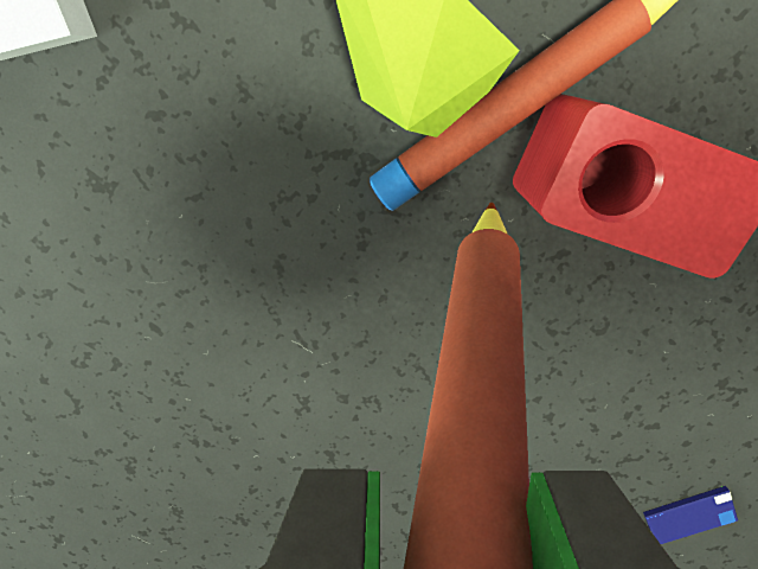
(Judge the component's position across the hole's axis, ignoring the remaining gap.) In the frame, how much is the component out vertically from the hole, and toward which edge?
5.8 mm, toward the bottom edge
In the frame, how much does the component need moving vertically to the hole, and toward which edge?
5.8 mm, toward the top edge
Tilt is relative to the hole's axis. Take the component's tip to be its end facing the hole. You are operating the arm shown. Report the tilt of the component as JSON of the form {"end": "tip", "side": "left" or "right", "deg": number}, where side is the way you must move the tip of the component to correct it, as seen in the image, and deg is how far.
{"end": "tip", "side": "left", "deg": 11.3}
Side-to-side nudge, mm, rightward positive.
40.6 mm
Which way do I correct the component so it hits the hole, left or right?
right
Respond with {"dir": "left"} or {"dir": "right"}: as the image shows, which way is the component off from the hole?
{"dir": "left"}
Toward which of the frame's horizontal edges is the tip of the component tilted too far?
Toward the top edge
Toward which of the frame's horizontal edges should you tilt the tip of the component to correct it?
Toward the bottom edge
